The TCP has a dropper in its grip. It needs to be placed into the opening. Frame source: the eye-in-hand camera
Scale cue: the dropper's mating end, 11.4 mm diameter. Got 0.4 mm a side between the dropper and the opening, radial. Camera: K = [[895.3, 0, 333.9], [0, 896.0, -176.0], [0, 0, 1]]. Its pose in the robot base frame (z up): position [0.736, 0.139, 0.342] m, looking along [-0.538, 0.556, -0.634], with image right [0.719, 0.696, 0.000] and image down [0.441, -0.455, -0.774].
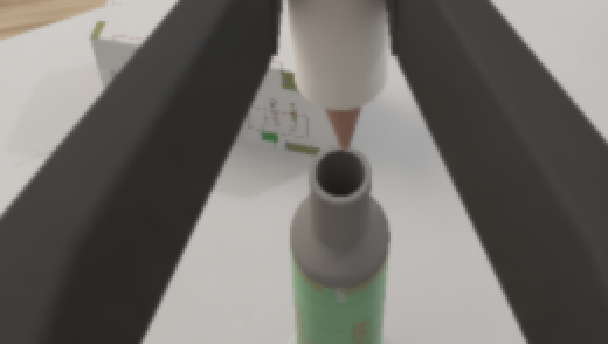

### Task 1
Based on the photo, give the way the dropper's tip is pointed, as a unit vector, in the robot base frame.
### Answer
[0.10, -0.04, -0.99]
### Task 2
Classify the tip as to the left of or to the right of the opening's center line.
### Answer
Right
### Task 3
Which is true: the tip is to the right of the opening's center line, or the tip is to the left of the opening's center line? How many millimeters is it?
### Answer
Right, 1.0 mm
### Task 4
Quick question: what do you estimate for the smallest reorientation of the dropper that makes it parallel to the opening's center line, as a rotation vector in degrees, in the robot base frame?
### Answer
[2, 6, 0]
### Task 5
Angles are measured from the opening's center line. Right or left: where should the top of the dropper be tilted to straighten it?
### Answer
right
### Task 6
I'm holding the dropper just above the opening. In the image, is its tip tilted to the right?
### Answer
Yes
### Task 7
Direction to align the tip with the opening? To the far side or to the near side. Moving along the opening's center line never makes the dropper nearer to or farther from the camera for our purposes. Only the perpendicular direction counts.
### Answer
Far side
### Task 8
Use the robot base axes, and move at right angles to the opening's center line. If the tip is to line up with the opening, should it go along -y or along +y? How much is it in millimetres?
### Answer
+y, 8.6 mm
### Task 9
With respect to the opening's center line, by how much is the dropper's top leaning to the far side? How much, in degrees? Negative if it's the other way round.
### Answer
+5
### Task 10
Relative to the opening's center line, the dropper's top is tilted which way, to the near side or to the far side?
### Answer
Far side
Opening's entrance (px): (340,173)
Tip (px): (345,144)
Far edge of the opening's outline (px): (340,150)
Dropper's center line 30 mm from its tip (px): (339,43)
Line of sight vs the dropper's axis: 37°
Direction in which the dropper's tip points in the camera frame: [0.04, 0.83, 0.56]
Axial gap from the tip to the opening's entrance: 33.7 mm
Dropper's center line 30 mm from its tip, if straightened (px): (346,55)
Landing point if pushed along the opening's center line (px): (344,224)
